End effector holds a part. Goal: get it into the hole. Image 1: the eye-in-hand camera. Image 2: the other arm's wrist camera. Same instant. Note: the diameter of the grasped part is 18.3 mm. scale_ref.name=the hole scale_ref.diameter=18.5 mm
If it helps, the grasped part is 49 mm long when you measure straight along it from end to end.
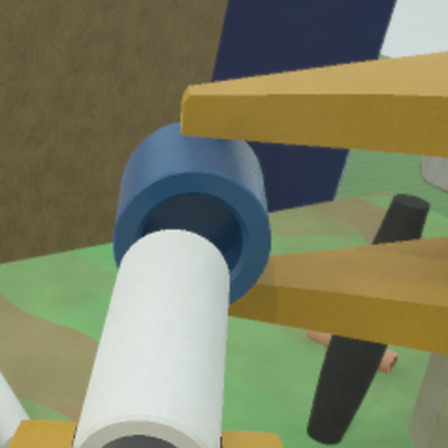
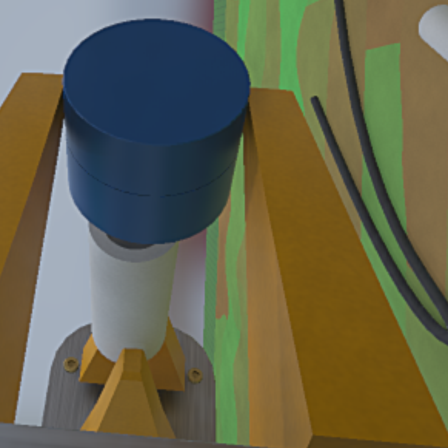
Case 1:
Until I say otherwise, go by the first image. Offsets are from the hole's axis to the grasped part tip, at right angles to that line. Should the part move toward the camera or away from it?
away
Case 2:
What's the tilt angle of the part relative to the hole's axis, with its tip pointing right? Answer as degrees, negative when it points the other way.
4
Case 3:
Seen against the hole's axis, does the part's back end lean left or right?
left
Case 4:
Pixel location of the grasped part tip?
[173, 282]
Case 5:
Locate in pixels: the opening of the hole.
[191, 247]
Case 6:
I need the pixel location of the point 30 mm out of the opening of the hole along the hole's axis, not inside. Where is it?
[191, 337]
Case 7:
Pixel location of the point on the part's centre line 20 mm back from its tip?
[162, 348]
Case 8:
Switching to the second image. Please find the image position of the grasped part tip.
[134, 220]
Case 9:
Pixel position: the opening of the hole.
[149, 177]
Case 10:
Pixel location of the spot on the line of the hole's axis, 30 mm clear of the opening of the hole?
[142, 271]
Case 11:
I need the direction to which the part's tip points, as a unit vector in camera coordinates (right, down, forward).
[0.01, -0.66, -0.75]
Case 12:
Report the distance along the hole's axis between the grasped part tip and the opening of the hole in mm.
17.1 mm
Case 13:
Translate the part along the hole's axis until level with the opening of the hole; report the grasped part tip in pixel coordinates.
[137, 163]
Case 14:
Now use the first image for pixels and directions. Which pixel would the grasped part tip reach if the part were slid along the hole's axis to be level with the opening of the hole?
[174, 235]
